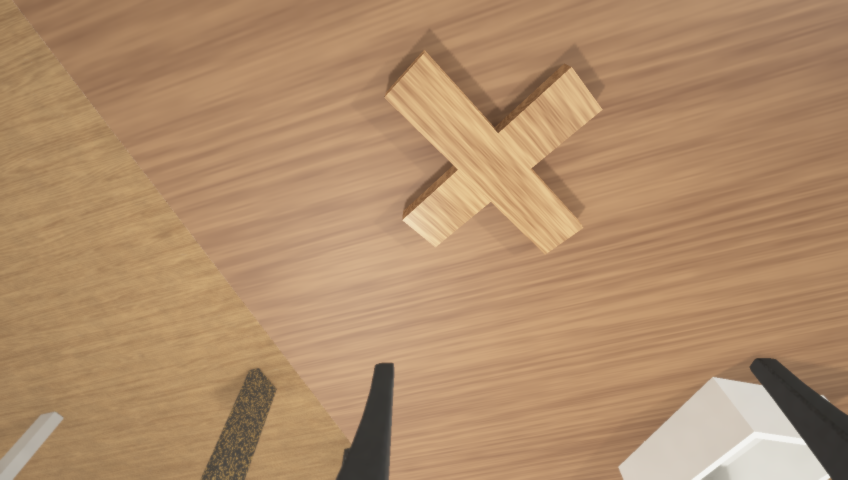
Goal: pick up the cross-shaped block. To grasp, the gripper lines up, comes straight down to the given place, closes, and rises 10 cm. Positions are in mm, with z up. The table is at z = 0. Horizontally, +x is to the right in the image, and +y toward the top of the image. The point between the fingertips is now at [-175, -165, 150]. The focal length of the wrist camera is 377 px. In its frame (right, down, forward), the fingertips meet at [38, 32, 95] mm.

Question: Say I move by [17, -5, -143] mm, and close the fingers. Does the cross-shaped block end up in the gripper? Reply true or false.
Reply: true
